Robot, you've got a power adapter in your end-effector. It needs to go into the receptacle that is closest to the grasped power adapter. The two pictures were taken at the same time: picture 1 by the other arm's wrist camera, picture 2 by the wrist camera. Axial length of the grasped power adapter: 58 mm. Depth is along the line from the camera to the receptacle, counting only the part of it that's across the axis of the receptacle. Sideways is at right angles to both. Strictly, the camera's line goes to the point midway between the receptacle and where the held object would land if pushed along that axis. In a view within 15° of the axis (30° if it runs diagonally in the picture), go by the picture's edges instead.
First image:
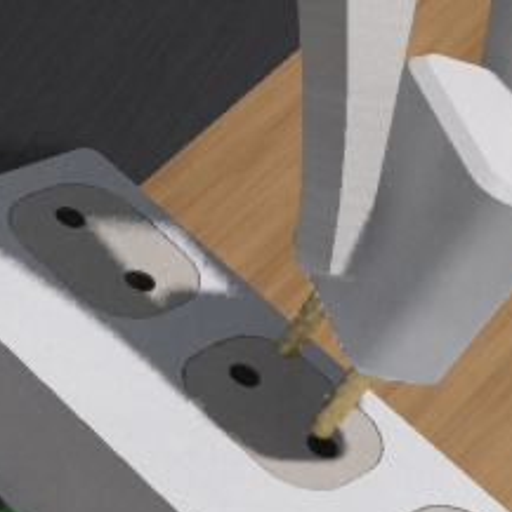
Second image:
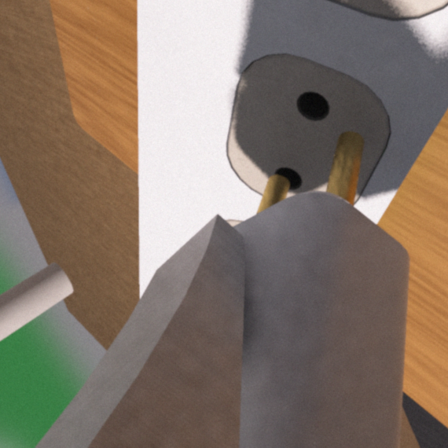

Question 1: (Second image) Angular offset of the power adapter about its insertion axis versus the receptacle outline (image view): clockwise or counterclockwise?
clockwise
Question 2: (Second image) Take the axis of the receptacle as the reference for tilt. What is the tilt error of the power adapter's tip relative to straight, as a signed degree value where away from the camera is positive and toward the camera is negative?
-4°
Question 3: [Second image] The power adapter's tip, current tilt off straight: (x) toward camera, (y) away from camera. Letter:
x
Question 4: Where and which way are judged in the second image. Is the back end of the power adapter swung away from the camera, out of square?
Yes
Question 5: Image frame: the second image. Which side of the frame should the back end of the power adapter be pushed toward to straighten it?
Left
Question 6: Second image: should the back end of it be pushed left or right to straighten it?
left
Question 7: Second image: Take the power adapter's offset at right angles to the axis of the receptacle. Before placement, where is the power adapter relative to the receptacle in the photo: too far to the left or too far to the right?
It's too far to the right.
